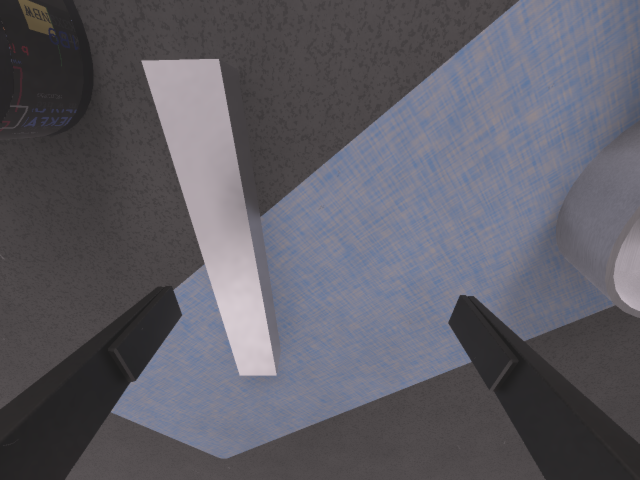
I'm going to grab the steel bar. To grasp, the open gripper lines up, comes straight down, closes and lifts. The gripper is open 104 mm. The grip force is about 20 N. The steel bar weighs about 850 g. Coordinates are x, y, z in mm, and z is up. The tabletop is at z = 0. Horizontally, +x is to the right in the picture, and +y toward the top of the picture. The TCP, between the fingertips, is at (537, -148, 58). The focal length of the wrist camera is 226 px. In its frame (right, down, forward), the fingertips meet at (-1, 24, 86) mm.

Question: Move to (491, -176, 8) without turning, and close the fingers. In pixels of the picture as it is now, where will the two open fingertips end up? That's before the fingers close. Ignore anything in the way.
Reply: (163, 277) and (327, 282)

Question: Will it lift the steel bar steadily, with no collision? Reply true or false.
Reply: true

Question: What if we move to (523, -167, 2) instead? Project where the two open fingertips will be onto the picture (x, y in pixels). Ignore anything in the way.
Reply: (215, 259) and (378, 264)

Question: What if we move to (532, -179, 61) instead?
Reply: (183, 360) and (424, 366)

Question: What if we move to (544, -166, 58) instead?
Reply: (209, 331) and (459, 338)

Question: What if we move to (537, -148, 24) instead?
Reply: (215, 253) and (419, 259)

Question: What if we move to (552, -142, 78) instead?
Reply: (186, 333) and (545, 344)

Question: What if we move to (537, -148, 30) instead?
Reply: (210, 259) and (423, 265)

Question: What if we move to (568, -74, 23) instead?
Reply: (259, 75) and (546, 85)
